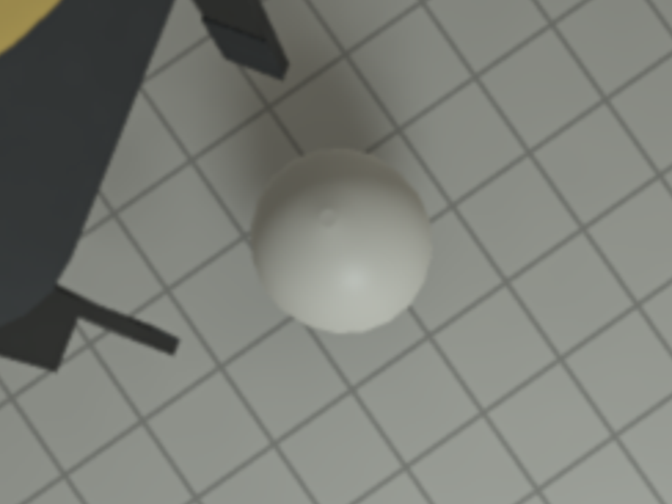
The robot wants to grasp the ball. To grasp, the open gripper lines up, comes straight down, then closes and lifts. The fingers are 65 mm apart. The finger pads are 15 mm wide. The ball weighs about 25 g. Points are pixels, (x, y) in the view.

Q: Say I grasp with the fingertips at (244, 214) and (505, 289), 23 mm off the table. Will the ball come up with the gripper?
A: Yes.
